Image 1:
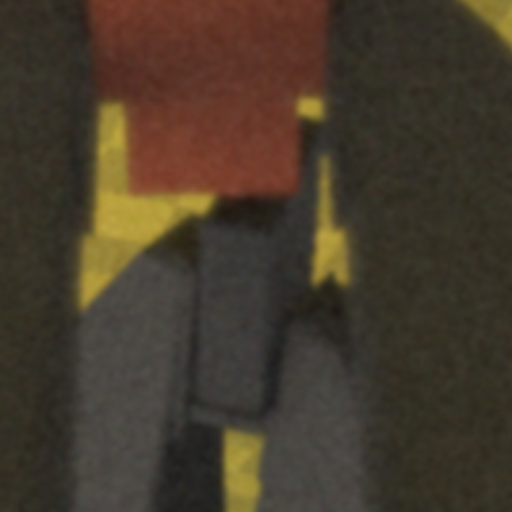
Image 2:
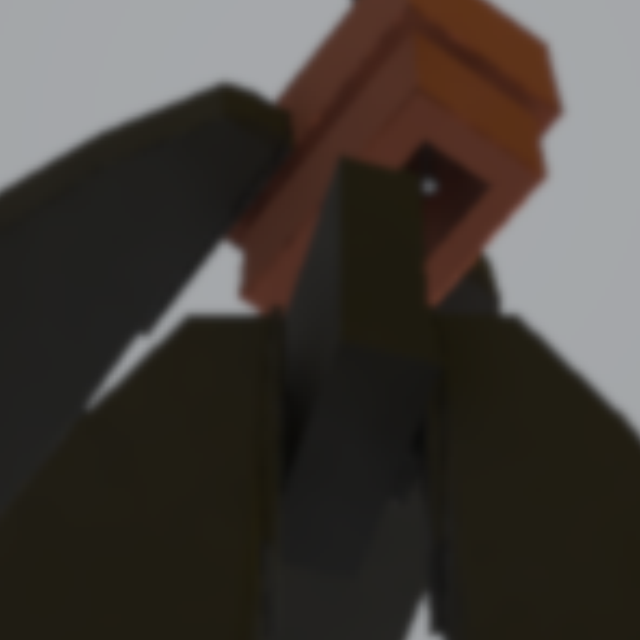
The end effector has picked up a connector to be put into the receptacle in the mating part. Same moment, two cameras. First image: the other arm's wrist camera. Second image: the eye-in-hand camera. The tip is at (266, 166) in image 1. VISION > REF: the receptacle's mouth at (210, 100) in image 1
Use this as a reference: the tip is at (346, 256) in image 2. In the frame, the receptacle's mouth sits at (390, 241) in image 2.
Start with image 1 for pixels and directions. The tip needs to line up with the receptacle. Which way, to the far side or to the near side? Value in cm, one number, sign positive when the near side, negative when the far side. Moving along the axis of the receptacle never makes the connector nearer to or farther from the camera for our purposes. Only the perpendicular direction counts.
0.04

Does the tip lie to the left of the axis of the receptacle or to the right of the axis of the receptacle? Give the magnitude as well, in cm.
0.42 cm right

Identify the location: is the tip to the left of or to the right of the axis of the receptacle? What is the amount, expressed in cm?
0.42 cm right

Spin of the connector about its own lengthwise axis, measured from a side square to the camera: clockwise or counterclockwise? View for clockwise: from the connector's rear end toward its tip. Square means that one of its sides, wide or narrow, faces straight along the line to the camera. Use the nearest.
counterclockwise

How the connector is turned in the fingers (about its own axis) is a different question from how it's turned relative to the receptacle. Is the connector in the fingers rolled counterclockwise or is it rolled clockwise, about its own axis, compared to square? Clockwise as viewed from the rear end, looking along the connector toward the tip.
clockwise

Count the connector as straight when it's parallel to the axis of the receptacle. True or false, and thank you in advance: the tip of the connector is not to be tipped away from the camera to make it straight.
True

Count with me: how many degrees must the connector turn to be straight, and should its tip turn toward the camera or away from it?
2 degrees, toward the camera.

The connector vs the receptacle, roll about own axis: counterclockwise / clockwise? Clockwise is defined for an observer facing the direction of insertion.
counterclockwise
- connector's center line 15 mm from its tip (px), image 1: (259, 300)
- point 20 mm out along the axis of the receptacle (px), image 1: (214, 282)
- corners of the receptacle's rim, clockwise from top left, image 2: (424, 138), (492, 185), (359, 338), (291, 294)
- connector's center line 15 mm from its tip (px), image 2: (347, 388)
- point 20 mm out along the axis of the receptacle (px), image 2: (396, 396)
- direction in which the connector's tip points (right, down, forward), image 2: [-0.01, -0.48, 0.88]
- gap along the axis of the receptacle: 0.72 cm
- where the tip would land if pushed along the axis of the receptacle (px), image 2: (346, 206)
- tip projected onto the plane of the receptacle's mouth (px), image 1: (266, 96)
